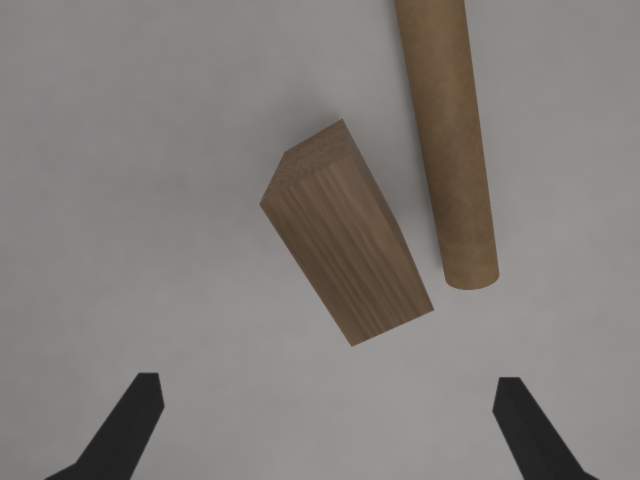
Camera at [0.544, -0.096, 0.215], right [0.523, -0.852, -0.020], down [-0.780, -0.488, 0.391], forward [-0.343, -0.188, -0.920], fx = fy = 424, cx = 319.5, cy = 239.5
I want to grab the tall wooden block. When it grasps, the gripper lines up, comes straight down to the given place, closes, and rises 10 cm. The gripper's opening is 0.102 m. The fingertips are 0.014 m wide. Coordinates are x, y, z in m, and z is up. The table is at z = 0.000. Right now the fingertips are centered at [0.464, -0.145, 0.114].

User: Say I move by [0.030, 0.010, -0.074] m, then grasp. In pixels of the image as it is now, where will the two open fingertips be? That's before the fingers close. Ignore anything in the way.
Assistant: [227, 215] and [460, 216]

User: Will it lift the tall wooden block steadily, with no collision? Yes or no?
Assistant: Yes
